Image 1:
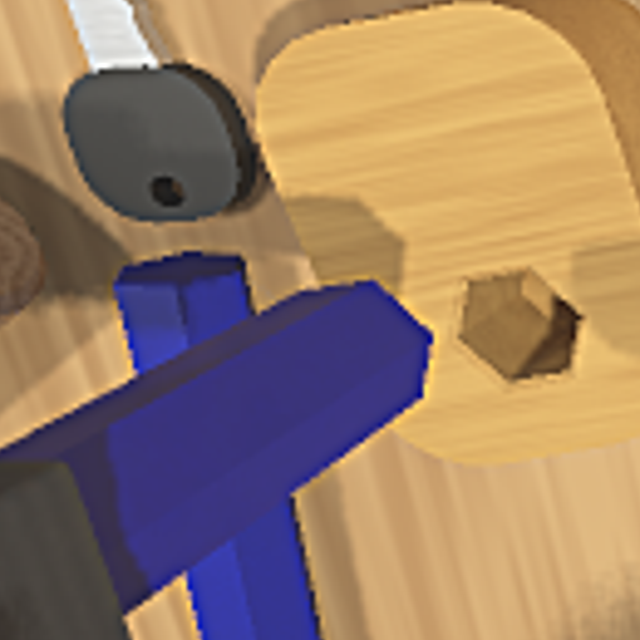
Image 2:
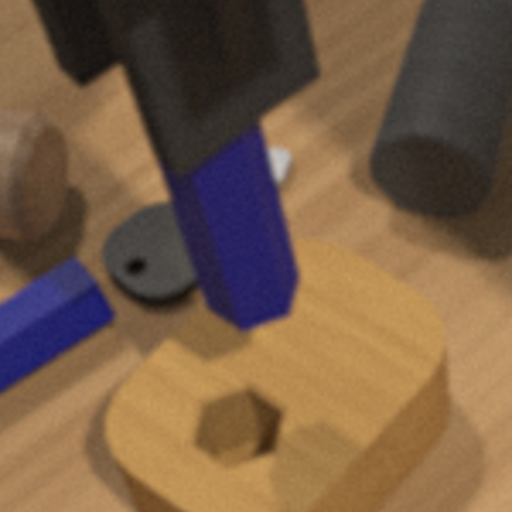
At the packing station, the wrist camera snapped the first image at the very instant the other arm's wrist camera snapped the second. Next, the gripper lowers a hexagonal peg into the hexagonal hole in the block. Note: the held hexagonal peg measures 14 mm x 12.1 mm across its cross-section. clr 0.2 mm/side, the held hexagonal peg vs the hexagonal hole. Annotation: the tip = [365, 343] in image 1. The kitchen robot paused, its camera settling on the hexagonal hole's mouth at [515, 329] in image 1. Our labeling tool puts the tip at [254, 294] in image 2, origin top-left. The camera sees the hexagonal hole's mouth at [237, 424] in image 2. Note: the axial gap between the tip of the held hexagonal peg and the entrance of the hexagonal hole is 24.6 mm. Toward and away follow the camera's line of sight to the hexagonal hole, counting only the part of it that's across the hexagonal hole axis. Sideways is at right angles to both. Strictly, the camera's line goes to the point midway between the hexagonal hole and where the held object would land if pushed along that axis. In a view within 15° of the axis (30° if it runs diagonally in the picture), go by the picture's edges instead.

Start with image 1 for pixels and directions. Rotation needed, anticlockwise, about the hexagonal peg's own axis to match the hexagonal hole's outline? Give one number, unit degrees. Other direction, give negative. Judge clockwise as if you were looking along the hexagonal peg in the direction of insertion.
1
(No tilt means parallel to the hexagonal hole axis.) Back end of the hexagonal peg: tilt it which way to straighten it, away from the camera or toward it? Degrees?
Toward the camera, 3°
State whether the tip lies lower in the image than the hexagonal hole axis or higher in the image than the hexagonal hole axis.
higher
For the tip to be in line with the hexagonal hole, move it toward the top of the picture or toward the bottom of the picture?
down
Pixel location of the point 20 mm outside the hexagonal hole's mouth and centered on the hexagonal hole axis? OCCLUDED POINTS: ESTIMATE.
[420, 404]
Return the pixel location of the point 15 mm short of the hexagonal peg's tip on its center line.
[251, 414]
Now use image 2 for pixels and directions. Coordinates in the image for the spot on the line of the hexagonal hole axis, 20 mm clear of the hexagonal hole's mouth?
[216, 350]
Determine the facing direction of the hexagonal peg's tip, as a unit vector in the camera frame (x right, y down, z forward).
[0.07, 0.55, 0.83]
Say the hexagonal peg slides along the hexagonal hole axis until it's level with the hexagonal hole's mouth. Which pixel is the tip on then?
[276, 389]
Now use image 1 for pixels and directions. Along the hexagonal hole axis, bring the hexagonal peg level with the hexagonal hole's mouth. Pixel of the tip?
[493, 259]
